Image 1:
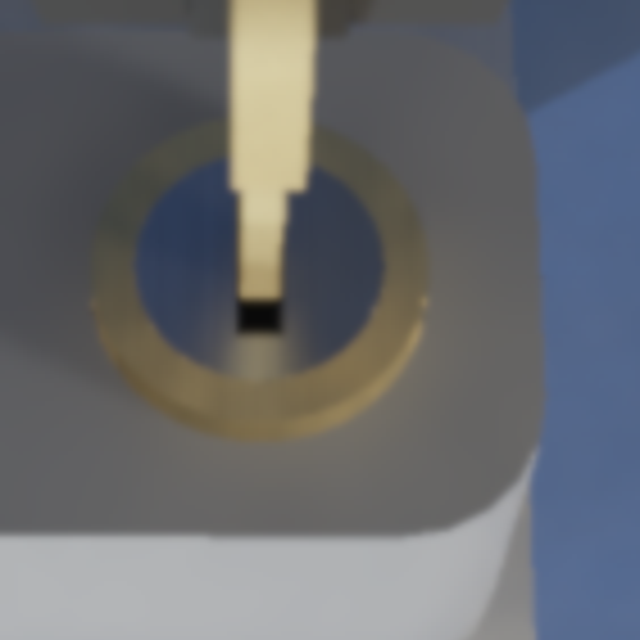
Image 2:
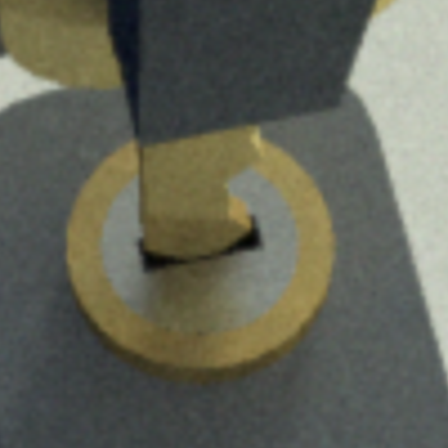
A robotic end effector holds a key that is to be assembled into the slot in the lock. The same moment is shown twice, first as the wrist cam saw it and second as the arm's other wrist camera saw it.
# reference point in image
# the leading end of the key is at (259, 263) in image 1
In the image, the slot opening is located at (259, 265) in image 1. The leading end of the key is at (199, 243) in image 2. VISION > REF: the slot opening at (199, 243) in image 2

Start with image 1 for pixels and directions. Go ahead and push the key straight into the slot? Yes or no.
Yes. It's lined up and straight, so slide it straight in.
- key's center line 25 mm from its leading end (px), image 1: (265, 47)
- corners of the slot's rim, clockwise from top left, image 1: (236, 195), (283, 195), (283, 336), (235, 336)
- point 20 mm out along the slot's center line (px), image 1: (264, 99)
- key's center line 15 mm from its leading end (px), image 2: (202, 146)
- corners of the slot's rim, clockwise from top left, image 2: (136, 239), (255, 215), (263, 248), (144, 272)
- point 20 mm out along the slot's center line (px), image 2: (204, 111)
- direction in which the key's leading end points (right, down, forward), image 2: [0.02, 0.35, 0.94]
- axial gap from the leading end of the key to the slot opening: 0 mm
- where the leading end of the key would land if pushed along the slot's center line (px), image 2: (199, 243)
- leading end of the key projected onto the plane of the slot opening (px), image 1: (259, 264)
